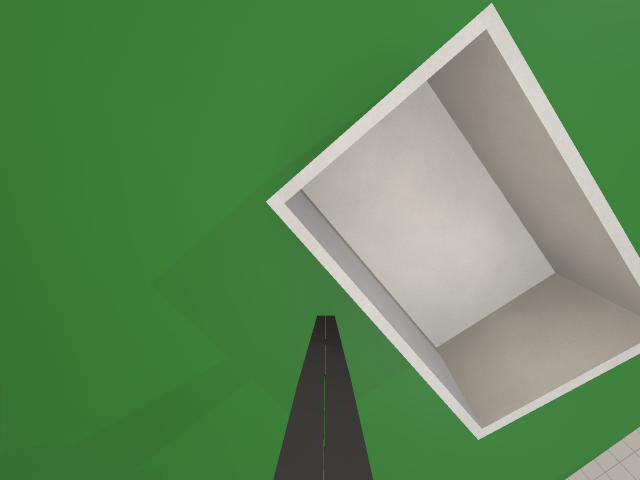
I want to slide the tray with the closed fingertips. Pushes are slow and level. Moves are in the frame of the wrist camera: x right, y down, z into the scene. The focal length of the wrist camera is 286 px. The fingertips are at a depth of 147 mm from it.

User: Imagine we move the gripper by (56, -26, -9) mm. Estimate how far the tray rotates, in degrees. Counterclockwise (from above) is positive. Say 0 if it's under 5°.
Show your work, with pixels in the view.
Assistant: The push goes from (325, 320) to (443, 273).
In the view, it goes mostly right.
The center of mass is at (445, 241). Projected to the push's height, it's at (436, 234).
The push's line passes below the center of mass.
Pushing right, below the center of mass, turns it counterclockwise.
Answer: 24

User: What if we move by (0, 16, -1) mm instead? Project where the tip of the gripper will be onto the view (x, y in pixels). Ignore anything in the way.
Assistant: (325, 352)
